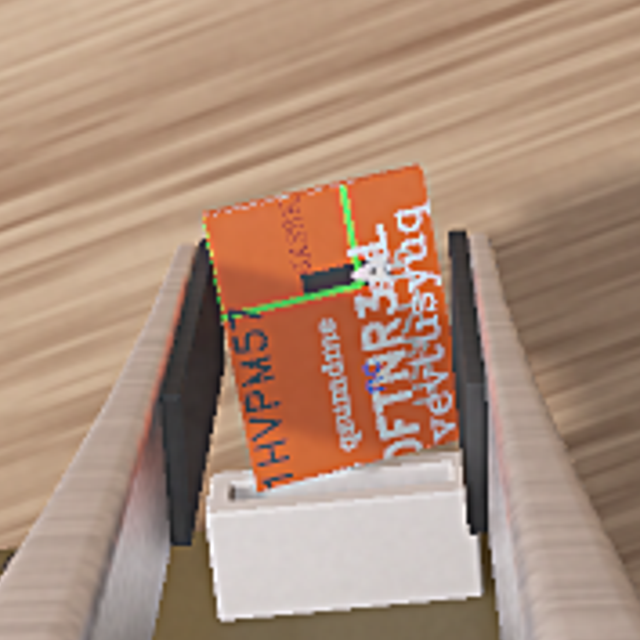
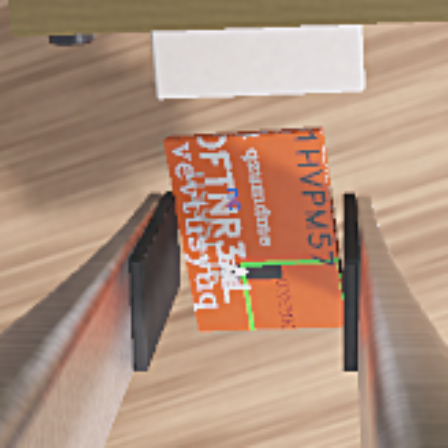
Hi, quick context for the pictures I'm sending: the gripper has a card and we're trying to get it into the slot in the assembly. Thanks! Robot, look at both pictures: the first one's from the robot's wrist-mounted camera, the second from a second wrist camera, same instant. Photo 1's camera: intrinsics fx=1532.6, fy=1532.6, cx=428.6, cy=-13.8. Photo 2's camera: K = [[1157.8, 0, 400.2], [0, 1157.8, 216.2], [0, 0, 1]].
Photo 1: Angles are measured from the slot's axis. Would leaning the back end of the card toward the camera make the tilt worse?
No
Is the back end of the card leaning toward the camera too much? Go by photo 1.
No
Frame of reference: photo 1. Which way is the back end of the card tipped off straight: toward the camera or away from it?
The back end is tipped away from the camera.
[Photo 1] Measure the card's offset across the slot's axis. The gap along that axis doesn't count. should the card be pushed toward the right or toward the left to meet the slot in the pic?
toward the left
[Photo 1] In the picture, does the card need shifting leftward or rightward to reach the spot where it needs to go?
It needs shifting leftward.
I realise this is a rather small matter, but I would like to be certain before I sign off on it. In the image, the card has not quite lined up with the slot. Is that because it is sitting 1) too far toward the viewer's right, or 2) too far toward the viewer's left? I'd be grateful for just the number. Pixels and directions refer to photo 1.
1
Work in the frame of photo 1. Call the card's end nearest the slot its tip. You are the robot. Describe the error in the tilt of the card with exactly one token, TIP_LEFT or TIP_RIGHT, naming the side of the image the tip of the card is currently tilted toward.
TIP_RIGHT
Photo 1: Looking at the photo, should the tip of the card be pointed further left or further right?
It should be pointed further left.
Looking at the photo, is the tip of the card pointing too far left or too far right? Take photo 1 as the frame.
It's pointing too far right.
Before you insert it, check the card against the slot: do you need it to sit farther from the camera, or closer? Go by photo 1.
Farther
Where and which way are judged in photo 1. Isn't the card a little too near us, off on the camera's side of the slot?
Yes
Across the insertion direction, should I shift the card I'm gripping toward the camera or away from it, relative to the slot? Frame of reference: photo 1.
I should shift it away from the camera.
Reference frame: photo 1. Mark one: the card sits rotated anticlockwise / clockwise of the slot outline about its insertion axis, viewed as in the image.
anticlockwise
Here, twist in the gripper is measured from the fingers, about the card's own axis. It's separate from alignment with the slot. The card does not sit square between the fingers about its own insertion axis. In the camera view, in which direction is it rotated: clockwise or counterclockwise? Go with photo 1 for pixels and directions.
Counterclockwise
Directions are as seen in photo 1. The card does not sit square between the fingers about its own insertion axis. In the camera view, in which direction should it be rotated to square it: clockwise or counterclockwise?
Clockwise
